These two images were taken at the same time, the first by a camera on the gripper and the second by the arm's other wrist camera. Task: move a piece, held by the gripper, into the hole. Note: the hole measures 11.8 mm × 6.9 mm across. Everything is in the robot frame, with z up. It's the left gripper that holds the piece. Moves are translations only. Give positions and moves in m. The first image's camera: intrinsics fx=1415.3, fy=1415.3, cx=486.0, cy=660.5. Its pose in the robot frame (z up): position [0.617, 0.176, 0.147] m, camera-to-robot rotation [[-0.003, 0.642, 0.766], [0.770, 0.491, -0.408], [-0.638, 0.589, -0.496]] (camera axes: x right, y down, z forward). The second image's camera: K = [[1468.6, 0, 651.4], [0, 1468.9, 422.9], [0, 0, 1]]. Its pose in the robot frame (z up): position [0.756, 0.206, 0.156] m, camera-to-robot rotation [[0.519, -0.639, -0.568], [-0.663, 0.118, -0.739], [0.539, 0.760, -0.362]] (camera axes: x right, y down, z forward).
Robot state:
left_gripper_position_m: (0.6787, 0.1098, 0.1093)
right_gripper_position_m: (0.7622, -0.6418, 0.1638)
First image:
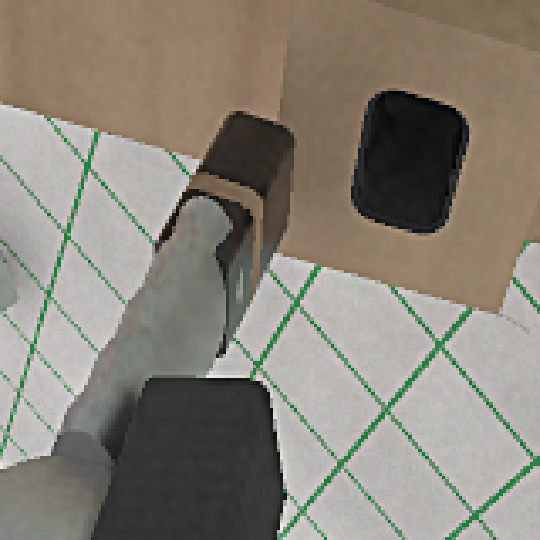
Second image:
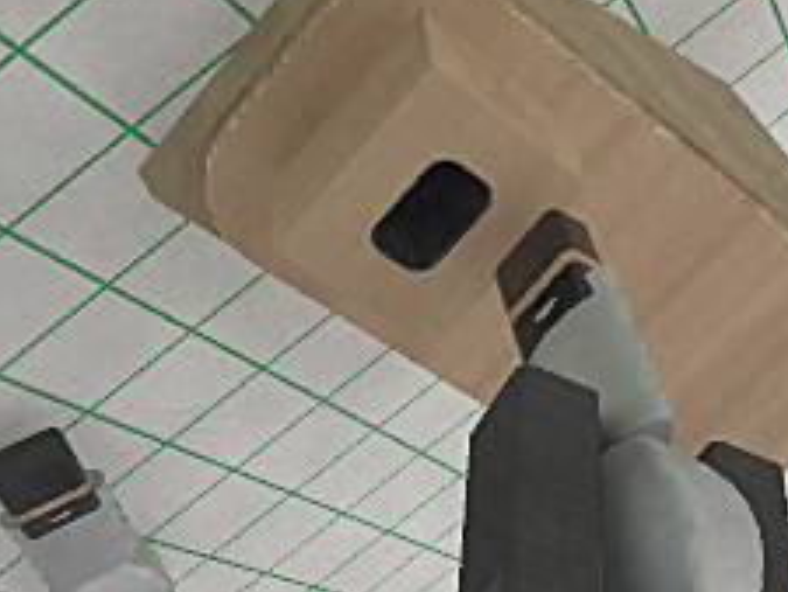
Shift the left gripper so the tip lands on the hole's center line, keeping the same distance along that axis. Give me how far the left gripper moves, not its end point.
(-0.0012, 0.0100, -0.0058)
